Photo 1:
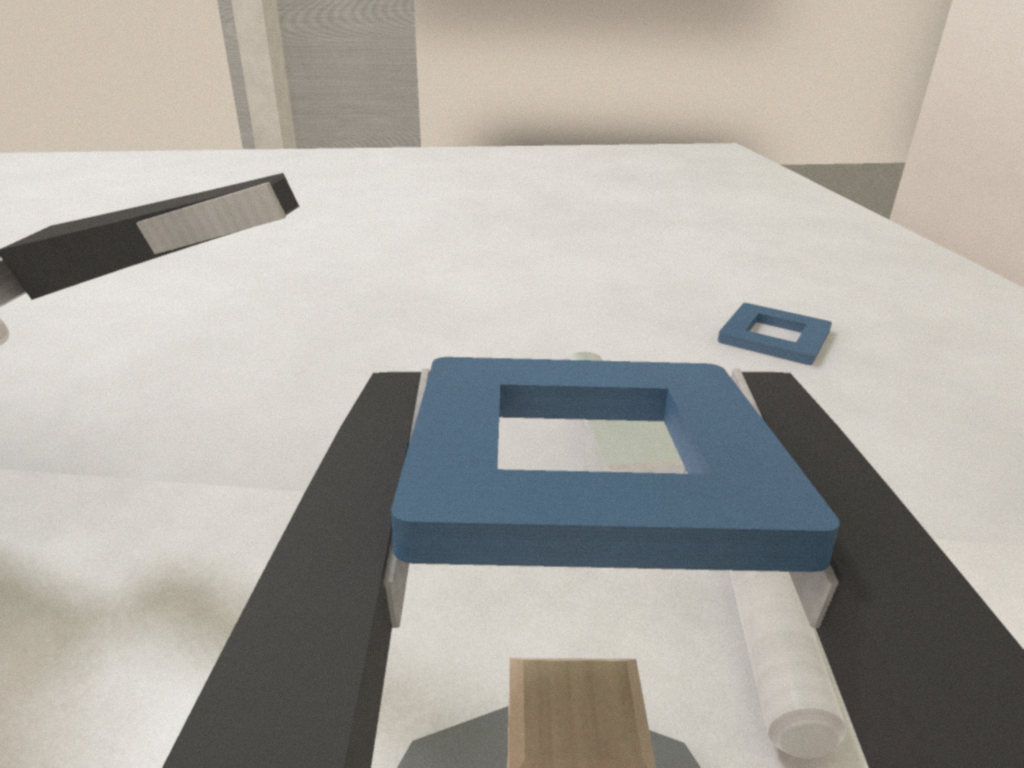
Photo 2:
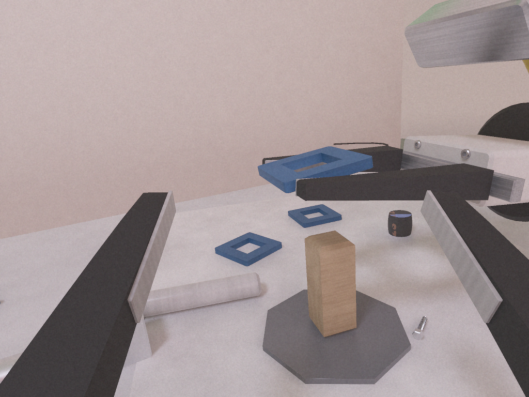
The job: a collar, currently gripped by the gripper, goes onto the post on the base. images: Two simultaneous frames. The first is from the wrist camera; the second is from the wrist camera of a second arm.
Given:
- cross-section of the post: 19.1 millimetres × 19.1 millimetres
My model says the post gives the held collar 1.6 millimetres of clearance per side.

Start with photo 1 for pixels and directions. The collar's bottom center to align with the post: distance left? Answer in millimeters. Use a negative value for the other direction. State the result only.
-1.4

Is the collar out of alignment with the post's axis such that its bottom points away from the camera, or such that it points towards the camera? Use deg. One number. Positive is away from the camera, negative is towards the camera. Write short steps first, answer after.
Bottom at [590, 460]
10 mm back along its center line: [596, 384]
If it were straight, that would be at [596, 388]
The difference has a component of 5.3 px away from the camera
At about 4.35 px/mm, that's 5.3 / 4.35 = 1.2 mm
Its tail end leans asin(1.2 / 10) = 7° that way, so its bottom points towards the camera
=> -7

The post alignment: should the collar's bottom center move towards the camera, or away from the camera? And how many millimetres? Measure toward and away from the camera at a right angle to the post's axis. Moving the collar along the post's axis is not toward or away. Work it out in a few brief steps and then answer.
Photo 1: bottom at [590, 460], post at [579, 706]
Photo 2: bottom at [311, 171], post at [328, 238]
Let g be the gap along the axis, d the offset away from photo 1's camera, and s the offset to the right in photo 1
s ≈ -1.4 mm
In photo 1 it looks 27.2 mm out along the axis: 0.58 g + 0.81 d + 0.01 s = 27.2
In photo 2 it looks 31.5 mm out along the axis: 0.91 g - 0.12 d + 0.39 s = 31.5
Solving: g = 36.2 mm, d = 7.7 mm
=> towards, 7.7 mm

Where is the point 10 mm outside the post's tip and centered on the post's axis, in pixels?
[583, 658]

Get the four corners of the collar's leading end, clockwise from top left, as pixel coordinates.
[434, 387], [715, 394], [836, 574], [390, 565]

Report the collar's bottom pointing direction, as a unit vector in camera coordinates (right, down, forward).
[-0.03, 0.92, 0.39]

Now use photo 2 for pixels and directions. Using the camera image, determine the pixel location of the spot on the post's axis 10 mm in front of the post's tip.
[328, 219]

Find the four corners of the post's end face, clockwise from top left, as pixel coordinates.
[309, 235], [335, 230], [349, 240], [321, 246]

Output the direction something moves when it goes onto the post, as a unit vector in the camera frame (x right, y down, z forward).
[0.09, 0.95, 0.30]

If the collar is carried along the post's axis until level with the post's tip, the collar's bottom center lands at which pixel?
[315, 241]

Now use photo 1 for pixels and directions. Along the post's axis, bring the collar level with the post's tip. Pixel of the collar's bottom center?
[573, 659]

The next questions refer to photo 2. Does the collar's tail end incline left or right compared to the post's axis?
left

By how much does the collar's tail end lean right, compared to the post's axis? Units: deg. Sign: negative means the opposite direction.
-7
